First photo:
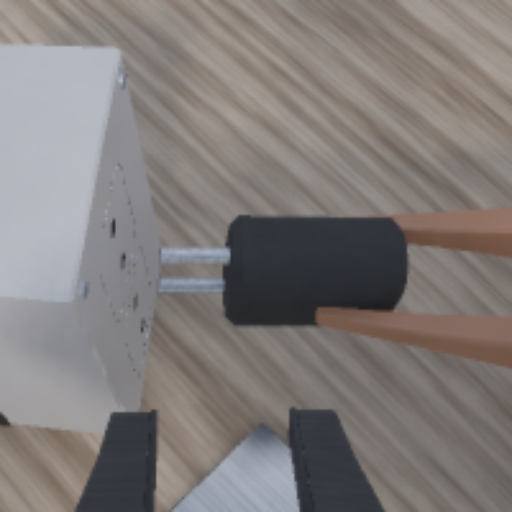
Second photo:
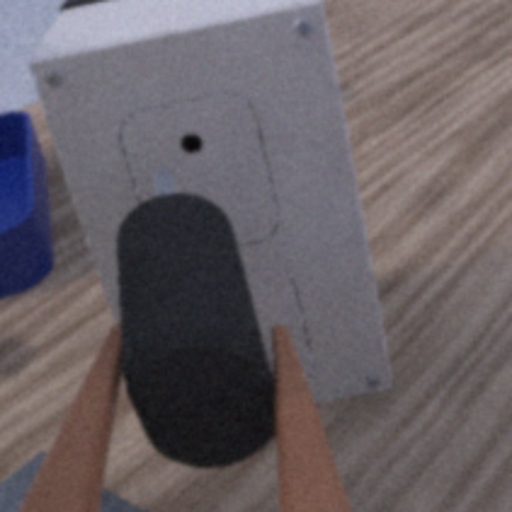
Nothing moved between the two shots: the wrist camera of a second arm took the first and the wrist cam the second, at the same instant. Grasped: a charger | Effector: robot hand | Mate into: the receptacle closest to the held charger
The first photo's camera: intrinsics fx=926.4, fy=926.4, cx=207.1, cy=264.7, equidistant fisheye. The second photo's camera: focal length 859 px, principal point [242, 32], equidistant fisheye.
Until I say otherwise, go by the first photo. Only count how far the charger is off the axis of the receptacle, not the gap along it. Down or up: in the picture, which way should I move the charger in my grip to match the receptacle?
up
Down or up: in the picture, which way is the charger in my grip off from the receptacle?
down
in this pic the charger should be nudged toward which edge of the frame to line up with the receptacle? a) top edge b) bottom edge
a
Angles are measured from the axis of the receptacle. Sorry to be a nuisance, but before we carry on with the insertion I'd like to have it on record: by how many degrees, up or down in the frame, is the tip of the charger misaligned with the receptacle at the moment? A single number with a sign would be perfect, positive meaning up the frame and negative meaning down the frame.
-4°
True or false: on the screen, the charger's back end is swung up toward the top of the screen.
True
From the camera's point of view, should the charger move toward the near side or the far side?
Toward the far side.
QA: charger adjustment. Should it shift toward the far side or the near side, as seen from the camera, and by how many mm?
Far side, 1.4 mm
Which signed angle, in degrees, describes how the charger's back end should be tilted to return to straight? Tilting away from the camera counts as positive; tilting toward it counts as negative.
-9°
